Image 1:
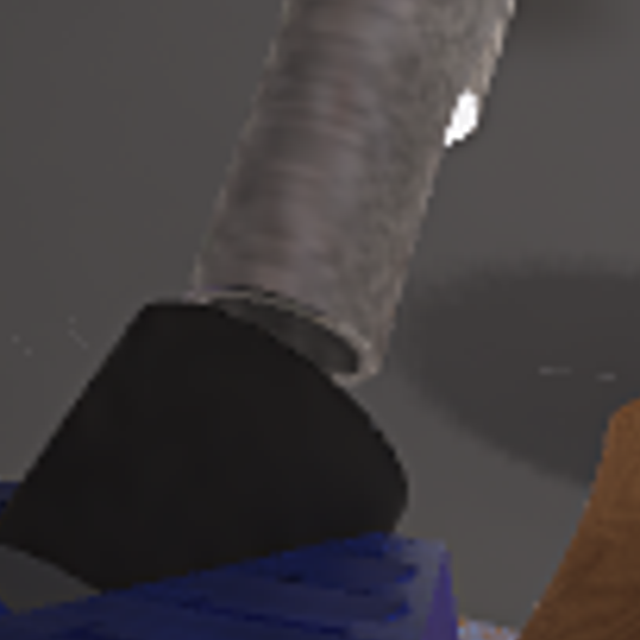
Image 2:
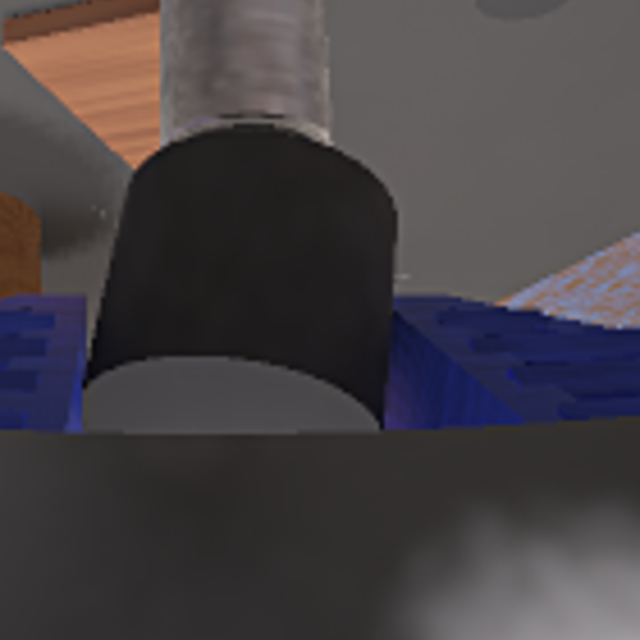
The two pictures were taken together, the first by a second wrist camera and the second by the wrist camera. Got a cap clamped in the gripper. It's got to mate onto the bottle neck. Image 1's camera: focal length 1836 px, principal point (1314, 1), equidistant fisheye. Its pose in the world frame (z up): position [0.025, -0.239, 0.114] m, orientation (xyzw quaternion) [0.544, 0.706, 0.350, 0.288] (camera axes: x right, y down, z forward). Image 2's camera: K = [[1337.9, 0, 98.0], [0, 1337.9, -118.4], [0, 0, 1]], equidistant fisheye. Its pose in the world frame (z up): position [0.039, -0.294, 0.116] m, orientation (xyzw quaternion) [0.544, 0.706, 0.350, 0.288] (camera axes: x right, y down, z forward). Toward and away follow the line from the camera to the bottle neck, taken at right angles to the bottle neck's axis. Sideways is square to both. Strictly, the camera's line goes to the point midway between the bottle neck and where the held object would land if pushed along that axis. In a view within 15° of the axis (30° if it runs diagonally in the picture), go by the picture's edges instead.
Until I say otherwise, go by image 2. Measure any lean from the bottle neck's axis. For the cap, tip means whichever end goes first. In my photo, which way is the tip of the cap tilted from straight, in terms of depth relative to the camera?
Away from the camera
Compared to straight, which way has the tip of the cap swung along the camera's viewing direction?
Away from the camera
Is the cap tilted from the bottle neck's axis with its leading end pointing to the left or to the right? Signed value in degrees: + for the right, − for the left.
8
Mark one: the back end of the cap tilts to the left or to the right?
left
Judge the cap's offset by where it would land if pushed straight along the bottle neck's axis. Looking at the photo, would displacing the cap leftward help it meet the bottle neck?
Yes
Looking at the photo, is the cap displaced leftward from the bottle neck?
No
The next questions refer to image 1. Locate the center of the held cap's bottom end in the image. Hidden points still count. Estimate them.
(270, 412)
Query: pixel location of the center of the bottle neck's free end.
(280, 339)
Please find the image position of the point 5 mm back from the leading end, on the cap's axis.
(217, 497)
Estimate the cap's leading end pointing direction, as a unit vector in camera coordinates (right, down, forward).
[0.19, -0.63, 0.75]
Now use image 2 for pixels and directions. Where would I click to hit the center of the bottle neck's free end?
(246, 154)
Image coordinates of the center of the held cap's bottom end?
(261, 213)
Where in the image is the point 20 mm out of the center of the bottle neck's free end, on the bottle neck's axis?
(253, 499)
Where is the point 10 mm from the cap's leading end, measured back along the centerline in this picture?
(239, 366)
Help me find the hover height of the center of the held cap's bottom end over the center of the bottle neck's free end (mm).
3.7
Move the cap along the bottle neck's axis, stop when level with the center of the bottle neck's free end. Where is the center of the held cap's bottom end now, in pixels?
(259, 153)
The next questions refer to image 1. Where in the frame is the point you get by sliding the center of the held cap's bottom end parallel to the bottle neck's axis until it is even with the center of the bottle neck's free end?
(291, 339)
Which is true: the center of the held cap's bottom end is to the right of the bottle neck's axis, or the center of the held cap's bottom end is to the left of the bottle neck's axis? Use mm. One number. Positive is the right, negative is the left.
0.5
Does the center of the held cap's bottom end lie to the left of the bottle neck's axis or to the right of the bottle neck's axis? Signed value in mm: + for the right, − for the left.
0.5
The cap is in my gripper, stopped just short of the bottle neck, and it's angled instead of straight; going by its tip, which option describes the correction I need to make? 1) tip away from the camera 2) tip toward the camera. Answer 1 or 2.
2
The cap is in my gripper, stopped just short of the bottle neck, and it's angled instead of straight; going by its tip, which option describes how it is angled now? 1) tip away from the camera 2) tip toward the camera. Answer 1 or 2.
1
